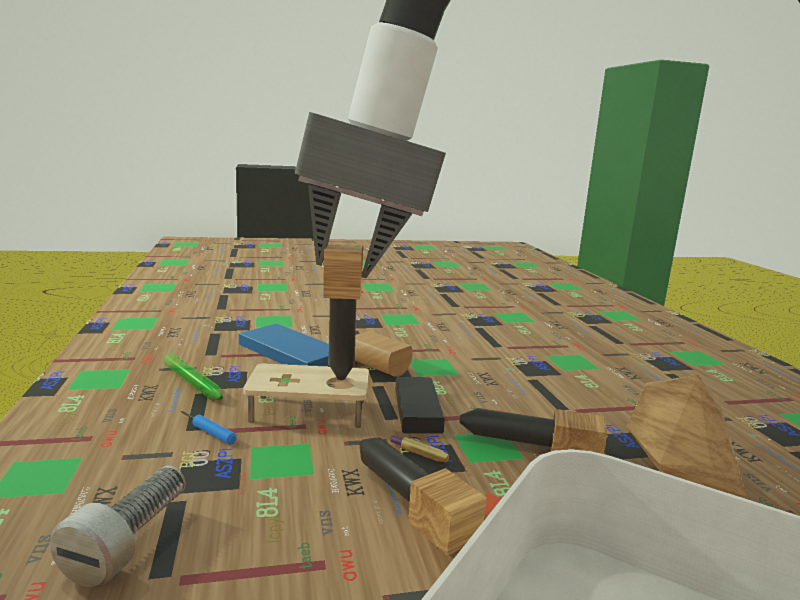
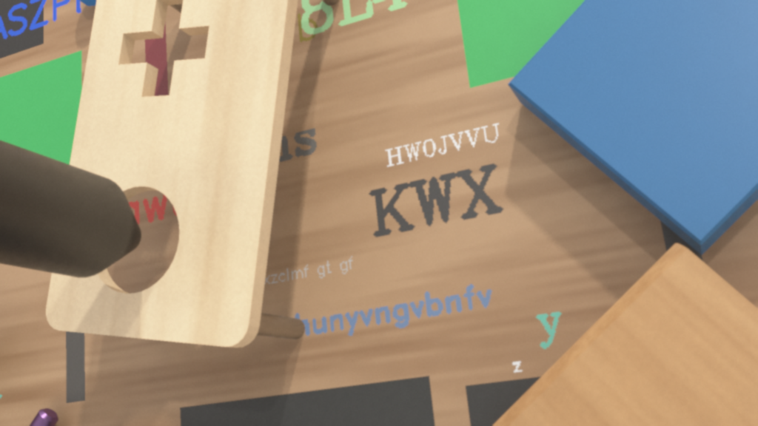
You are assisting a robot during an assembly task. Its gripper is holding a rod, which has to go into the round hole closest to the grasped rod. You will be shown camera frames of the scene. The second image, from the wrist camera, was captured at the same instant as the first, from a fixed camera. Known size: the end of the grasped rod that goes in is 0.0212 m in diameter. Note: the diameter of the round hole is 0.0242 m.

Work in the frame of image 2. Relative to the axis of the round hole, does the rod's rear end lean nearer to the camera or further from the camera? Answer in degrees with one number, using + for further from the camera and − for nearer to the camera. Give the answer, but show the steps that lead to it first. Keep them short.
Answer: If it were straight, the rod would be seen about 41° from end-on
It's seen about 41° from end-on
Its rear end leans 41 - 41 = 0°
Answer: 0
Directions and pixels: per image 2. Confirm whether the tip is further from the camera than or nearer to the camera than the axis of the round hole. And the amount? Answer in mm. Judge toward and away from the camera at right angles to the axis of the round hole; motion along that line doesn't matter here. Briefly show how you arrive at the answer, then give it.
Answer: Image 2: tip at [129, 237], round hole at [134, 239]
Image 1: tip at [341, 378], round hole at [341, 382]
Let g be the gap along the axis, d the offset away from image 2's camera, and s the offset downward in image 2
s ≈ -0.2 mm
In image 2 it looks 1.2 mm out along the axis: 0.65 g + 0.76 d = 1.2
In image 1 it looks 3.4 mm out along the axis: 0.91 g - 0.4 d - 0.1 s = 3.4
Solving: g = 3.2 mm, d = -1.2 mm
Answer: 1.2 mm nearer
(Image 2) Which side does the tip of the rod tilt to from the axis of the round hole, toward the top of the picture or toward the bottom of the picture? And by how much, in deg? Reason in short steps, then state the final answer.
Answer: Tip at [129, 237]
30 mm back along its center line: [21, 208]
If it were straight, that would be at [20, 209]
The difference has a component of 1.3 px toward the top of the picture
At about 5.47 px/mm, that's 1.3 / 5.47 = 0.2 mm
Its rear end leans asin(0.2 / 30) = 0° that way
Answer: 0°
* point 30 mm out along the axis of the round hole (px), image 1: [342, 348]
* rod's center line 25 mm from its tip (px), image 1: [341, 349]
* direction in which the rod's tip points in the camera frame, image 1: [-0.05, 0.96, 0.27]
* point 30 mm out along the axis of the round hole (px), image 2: [28, 212]
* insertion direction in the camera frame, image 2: [0.38, 0.20, 0.90]
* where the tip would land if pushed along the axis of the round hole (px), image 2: [138, 239]
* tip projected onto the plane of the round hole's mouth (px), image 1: [341, 382]
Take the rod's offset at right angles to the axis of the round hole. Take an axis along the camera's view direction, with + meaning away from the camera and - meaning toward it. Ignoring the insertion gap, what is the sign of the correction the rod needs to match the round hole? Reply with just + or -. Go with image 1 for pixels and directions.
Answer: -
